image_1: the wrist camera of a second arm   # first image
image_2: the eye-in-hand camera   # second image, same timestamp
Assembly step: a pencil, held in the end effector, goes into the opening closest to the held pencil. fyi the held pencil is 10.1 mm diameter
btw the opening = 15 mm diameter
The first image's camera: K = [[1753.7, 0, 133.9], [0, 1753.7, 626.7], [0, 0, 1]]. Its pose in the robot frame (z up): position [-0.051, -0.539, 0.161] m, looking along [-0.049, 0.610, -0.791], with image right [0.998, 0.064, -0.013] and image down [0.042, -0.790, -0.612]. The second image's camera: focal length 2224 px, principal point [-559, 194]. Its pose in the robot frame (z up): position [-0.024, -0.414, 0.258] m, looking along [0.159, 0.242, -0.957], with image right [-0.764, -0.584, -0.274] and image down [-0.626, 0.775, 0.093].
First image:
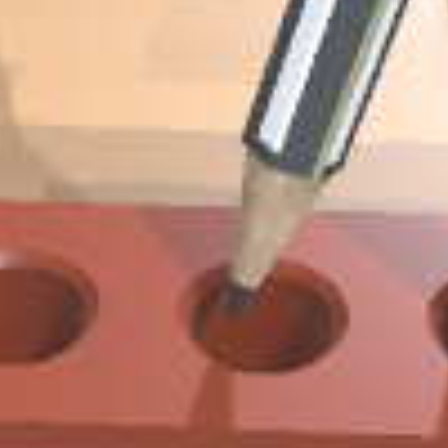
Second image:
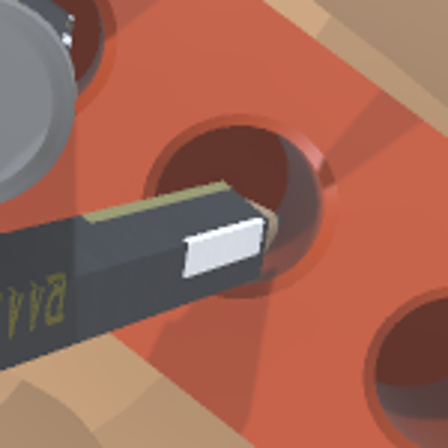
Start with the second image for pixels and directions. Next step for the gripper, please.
Tilt the pencil's rear end 20.6° right, pivoting on its leading end. Move the pencil 0.003 m left. Then slide it straight in.
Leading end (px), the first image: [230, 318]
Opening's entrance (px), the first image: [262, 314]
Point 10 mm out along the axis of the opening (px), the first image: [267, 235]
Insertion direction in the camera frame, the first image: [0.01, 0.61, 0.79]
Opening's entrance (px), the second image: [239, 206]
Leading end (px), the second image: [276, 219]
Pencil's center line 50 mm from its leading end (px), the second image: [77, 279]
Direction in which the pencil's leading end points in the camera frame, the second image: [0.60, -0.08, 0.80]
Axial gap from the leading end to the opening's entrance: 0.000 m
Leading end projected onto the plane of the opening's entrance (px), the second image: [275, 219]
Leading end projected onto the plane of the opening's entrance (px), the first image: [230, 320]
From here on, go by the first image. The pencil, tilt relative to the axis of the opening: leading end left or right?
Left
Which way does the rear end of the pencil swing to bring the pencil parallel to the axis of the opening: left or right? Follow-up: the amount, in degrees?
Left, 16.1°
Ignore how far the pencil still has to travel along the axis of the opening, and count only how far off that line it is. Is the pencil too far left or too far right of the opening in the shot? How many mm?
Left, 3 mm
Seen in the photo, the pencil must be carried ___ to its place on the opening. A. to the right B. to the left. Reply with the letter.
A
